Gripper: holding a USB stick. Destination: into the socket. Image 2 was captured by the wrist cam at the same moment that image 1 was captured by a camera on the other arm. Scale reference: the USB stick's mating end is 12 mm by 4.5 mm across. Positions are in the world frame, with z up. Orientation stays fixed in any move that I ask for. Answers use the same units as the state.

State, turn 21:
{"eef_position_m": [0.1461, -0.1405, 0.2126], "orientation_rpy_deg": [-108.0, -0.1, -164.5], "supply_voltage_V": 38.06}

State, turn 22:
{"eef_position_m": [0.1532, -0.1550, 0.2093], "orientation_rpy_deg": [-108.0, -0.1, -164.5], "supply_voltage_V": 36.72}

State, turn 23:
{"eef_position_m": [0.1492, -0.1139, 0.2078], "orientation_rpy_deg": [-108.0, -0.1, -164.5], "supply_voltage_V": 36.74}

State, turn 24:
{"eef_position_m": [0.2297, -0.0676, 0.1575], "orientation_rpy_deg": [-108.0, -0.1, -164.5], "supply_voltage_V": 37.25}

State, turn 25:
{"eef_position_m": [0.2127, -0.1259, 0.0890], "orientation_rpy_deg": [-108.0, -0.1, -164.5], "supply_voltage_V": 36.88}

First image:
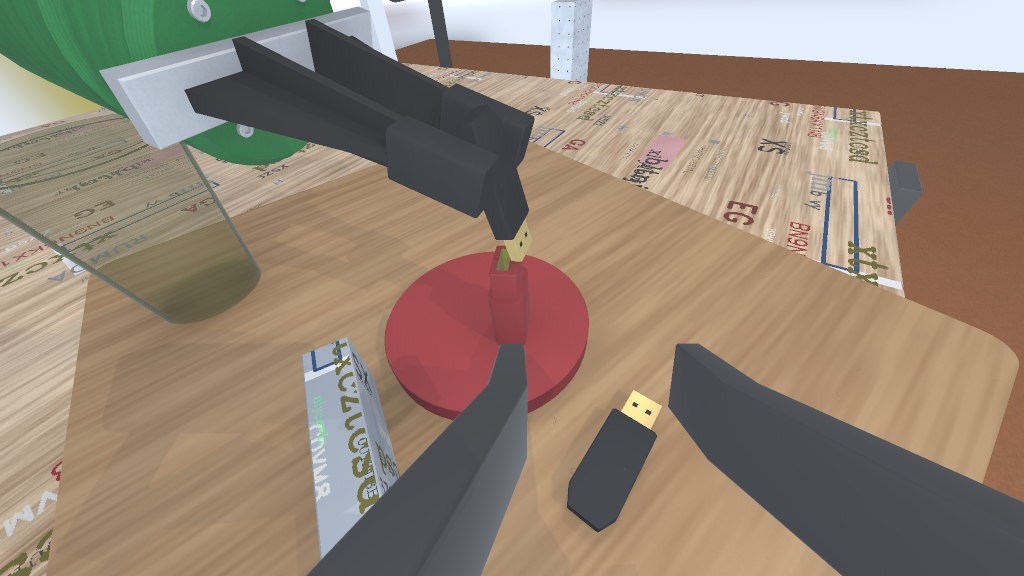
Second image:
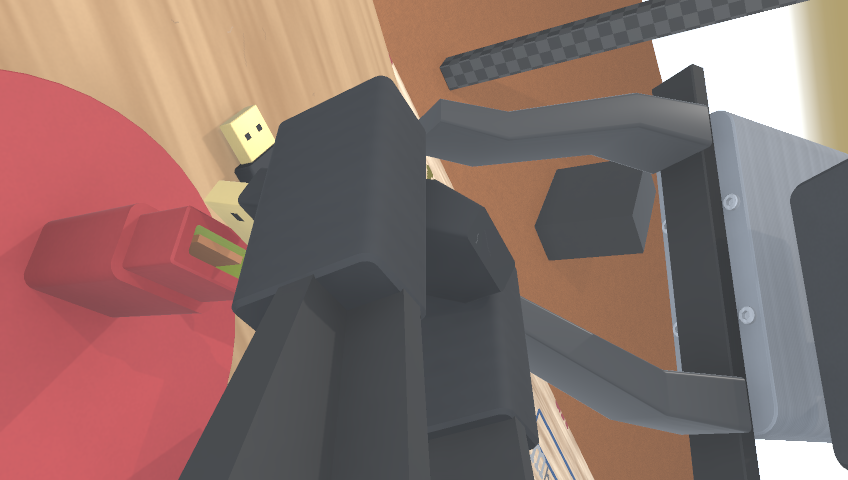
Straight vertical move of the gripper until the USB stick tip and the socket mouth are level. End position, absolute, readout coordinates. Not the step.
[0.2127, -0.1259, 0.0864]
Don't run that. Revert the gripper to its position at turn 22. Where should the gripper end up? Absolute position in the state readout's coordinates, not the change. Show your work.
Now at [0.2127, -0.1259, 0.0890]
Move by [-0.0595, -0.0291, 0.1203]
x: 0.2127 - 0.0595 = 0.1532
y: -0.1259 - 0.0291 = -0.1550
z: 0.0890 + 0.1203 = 0.2093
Answer: [0.1532, -0.1550, 0.2093]
